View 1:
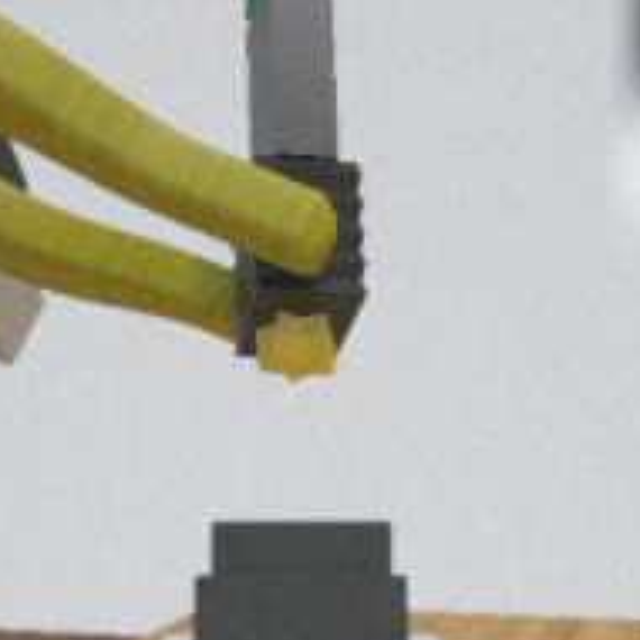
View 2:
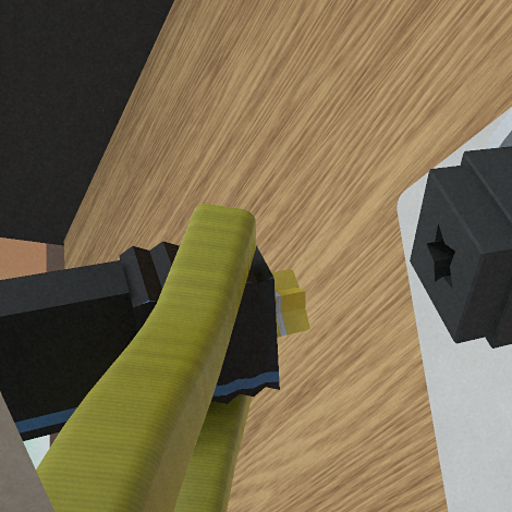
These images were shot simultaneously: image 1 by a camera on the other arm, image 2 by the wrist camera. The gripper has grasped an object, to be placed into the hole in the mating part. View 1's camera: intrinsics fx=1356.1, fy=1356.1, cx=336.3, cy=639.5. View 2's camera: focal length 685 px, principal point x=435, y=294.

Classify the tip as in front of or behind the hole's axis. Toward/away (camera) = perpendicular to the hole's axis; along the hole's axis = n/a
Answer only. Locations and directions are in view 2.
behind
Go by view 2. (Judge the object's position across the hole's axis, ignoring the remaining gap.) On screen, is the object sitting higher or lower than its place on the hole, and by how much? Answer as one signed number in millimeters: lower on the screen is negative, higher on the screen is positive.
-3 mm
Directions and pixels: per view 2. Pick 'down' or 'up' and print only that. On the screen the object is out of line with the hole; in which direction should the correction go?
up
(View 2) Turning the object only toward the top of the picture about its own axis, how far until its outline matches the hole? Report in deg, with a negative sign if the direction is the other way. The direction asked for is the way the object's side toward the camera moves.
-11.5
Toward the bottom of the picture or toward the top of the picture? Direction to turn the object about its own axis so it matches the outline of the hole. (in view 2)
down
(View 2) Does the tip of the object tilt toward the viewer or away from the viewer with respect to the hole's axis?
away
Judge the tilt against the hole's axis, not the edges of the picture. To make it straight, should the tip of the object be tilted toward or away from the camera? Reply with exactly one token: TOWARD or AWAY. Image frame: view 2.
TOWARD
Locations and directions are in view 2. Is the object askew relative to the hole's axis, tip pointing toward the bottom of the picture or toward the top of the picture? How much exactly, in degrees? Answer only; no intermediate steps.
up, 1.5°
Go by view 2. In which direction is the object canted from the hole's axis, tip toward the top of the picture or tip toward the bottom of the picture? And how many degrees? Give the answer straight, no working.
up, 1.5°
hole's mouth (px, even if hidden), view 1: x=303, y=544
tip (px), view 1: x=299, y=368
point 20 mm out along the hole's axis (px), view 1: x=304, y=378
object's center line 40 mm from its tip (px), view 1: x=288, y=66
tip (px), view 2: x=299, y=302
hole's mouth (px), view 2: x=441, y=257
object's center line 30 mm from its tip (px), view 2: x=70, y=350
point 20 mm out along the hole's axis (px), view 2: x=316, y=279
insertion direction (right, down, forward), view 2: [0.90, -0.18, 0.40]
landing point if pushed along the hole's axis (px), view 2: x=439, y=276
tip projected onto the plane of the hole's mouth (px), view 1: x=297, y=552
